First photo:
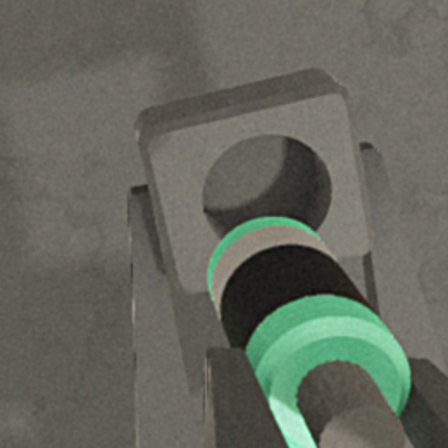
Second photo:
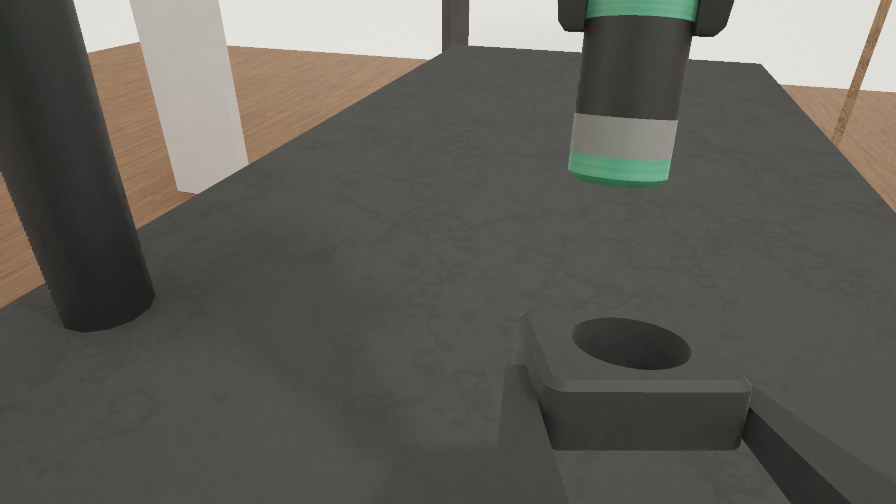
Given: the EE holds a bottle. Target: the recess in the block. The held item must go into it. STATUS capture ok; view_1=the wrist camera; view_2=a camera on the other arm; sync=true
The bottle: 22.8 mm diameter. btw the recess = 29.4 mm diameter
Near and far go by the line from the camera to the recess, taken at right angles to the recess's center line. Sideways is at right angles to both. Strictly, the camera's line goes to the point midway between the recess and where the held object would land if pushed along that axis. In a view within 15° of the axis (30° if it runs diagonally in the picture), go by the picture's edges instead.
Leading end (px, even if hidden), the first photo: [266, 269]
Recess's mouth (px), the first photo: [266, 196]
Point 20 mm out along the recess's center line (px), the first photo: [286, 229]
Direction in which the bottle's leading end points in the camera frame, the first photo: [0.00, -0.29, 0.96]
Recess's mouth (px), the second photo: [629, 341]
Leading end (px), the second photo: [615, 181]
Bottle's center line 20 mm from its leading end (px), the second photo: [628, 93]
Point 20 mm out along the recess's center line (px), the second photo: [639, 267]
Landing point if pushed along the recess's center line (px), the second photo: [597, 337]
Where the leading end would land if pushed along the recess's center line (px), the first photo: [231, 195]
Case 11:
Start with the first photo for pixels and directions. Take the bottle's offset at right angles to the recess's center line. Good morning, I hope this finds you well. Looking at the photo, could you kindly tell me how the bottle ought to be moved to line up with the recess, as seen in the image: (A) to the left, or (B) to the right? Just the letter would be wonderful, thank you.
B
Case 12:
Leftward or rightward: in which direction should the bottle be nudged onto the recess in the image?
Rightward
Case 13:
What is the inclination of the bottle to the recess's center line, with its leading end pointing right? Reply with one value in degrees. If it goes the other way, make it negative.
-2
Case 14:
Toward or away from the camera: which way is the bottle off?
Toward the camera
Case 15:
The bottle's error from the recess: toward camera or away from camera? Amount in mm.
Toward camera, 4.0 mm.
